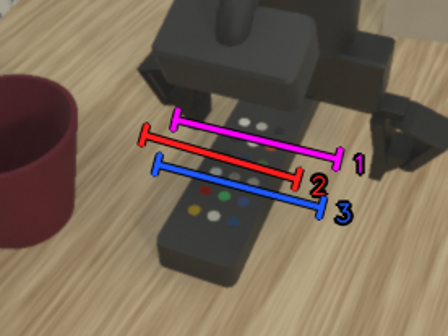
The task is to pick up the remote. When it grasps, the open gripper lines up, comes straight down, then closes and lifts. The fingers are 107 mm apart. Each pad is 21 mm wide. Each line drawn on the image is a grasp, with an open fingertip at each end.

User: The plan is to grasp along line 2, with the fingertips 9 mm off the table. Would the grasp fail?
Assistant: No.
